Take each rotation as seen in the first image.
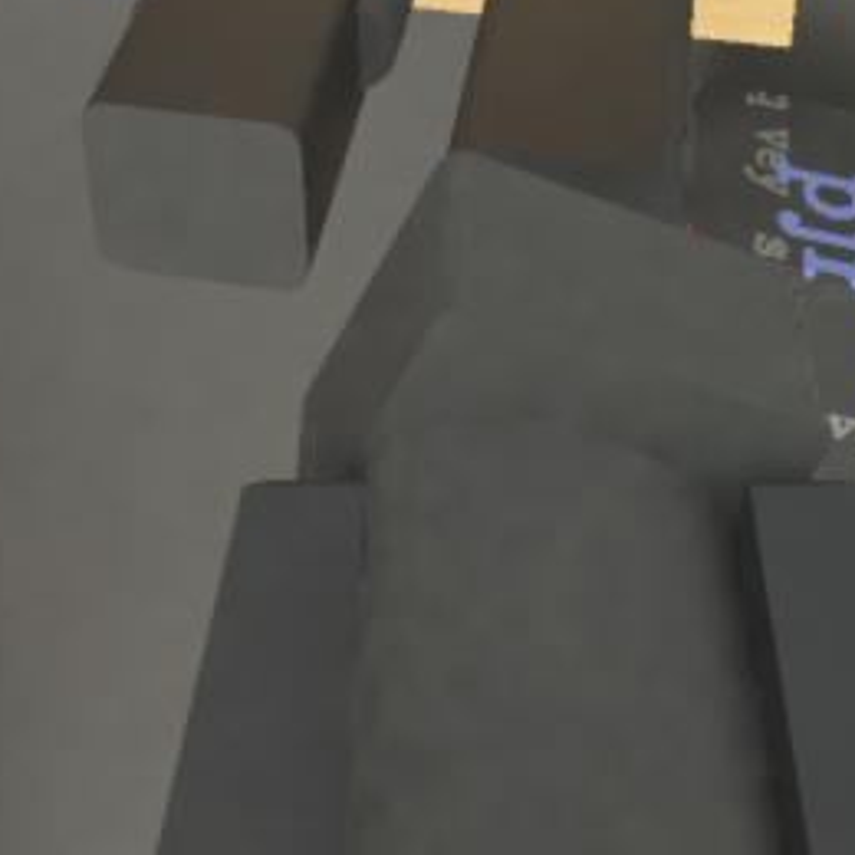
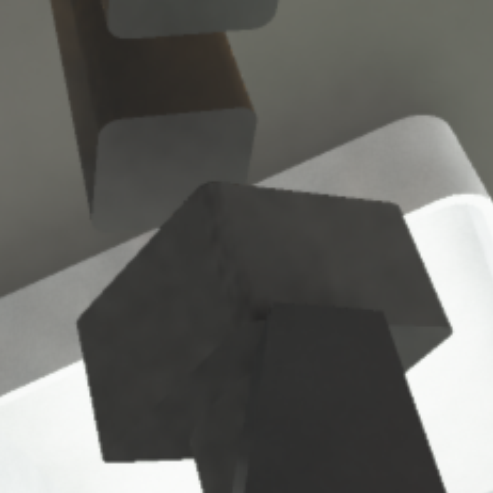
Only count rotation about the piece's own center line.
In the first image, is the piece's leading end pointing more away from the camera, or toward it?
away

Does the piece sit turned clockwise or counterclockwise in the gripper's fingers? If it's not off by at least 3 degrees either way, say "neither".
clockwise
